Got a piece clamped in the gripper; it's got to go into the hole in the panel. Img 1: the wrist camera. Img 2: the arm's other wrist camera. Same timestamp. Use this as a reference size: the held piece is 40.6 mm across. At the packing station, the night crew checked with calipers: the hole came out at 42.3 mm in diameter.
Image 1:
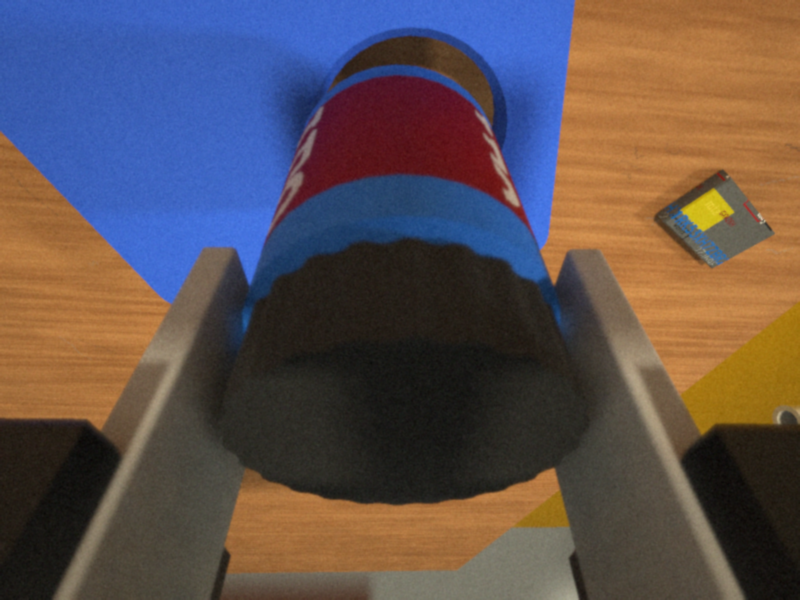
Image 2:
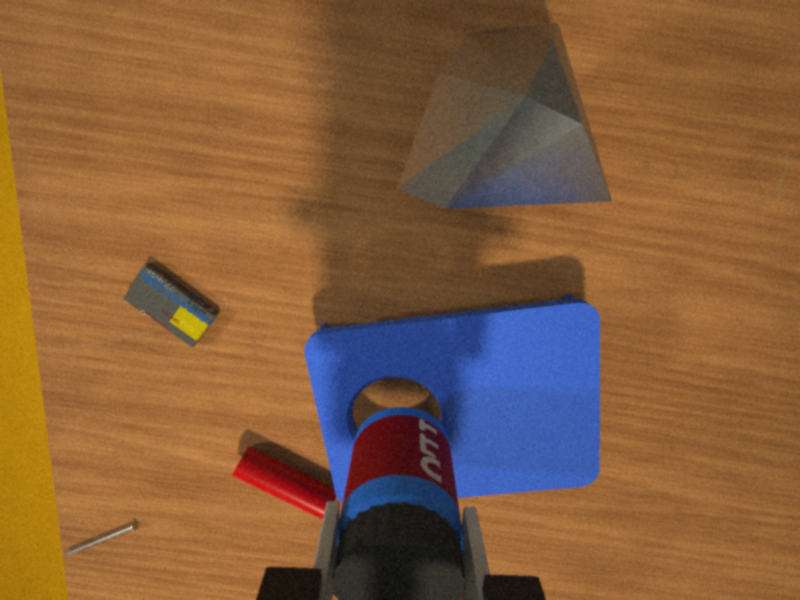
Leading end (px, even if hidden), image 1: (397, 167)
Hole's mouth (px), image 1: (409, 139)
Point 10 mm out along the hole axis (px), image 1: (411, 161)
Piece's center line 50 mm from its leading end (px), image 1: (402, 362)
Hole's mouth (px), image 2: (396, 420)
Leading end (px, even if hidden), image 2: (402, 444)
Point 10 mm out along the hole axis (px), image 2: (395, 433)
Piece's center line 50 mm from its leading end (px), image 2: (399, 551)
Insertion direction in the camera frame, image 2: [0.03, -0.29, 0.96]
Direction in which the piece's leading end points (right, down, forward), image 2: [0.02, -0.34, 0.94]
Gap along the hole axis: 15.2 mm
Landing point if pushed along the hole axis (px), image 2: (402, 423)
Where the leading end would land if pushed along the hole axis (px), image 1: (396, 132)
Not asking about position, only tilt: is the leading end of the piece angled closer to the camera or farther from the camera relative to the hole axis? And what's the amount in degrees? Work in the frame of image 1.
Farther, 2.7°
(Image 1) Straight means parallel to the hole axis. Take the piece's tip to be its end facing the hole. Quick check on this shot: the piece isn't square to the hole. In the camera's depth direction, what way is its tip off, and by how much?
Away from the camera, 2.7°
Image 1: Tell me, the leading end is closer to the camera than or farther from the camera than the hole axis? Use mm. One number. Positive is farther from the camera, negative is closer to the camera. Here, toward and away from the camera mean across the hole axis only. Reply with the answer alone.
-1.8
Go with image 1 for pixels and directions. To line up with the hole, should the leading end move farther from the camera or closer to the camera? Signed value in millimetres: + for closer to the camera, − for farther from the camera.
-1.8
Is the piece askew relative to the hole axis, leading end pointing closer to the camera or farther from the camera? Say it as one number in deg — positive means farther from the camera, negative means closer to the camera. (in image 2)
-2.7
